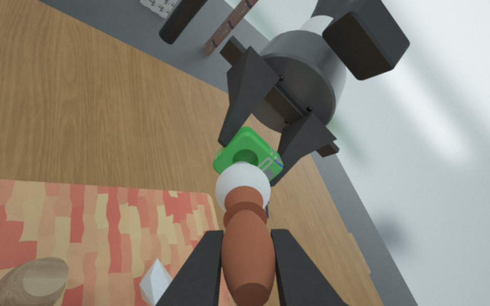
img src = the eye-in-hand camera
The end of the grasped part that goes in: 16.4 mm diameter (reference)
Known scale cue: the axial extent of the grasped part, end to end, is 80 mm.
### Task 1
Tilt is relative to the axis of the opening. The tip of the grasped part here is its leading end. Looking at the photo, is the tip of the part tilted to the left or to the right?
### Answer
To the left.

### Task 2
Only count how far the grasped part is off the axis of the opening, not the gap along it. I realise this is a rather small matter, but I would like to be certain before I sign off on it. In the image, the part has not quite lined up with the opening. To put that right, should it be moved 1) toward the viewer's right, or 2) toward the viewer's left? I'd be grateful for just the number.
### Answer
1

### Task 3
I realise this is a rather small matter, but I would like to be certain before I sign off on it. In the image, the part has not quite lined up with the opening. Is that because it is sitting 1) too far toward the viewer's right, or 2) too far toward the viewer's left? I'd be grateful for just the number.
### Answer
2

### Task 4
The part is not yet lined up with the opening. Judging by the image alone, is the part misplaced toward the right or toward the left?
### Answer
Toward the left

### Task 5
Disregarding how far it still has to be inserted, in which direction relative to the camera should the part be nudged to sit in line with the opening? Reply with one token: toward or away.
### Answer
toward

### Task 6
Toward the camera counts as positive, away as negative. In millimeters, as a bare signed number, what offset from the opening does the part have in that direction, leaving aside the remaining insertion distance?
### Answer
-3.5
